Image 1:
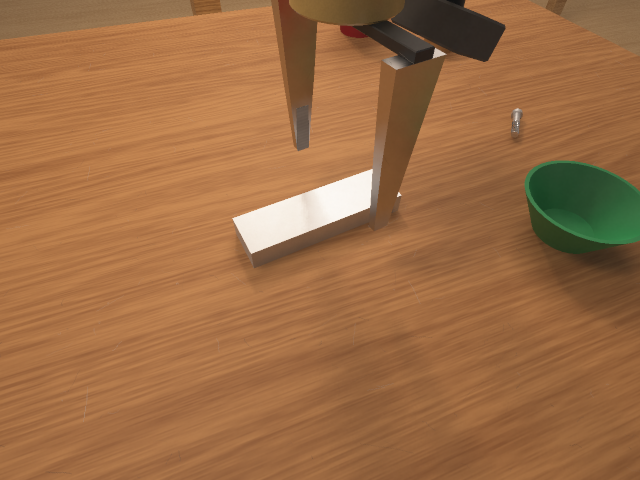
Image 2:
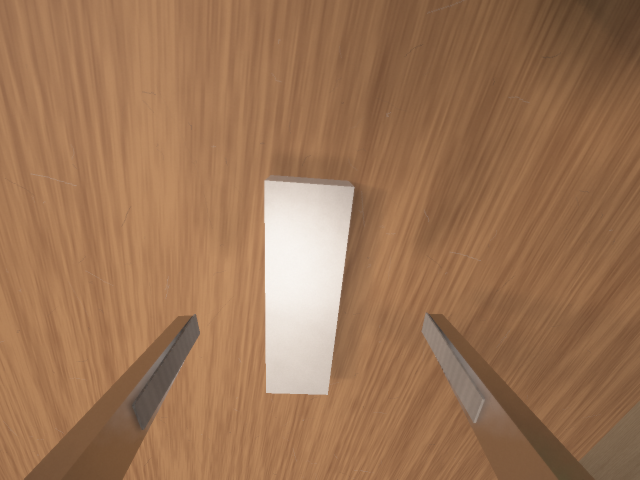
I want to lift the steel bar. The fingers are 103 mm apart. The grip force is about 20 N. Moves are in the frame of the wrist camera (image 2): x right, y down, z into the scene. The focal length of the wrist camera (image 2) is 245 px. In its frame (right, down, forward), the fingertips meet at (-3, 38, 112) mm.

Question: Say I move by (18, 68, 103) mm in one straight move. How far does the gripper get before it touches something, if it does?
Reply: About 80 mm

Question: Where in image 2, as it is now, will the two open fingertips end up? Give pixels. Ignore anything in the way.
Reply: (277, 361) and (394, 360)
